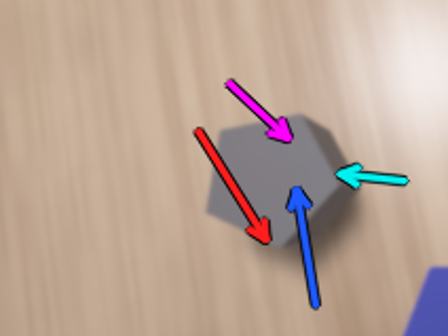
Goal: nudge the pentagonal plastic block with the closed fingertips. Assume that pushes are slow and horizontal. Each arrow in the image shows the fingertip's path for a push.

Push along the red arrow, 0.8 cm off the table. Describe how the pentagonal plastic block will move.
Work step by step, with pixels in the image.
The push goes from (198, 131) to (266, 239).
In the image, it goes mostly down.
The center of mass is at (289, 179). Projected to the push's height, it's at (300, 180).
The push's line passes left of the center of mass.
Pushing down, left of the center of mass, turns it counterclockwise.
Answer: It slides, and turns counterclockwise by about 30° (seen from above).
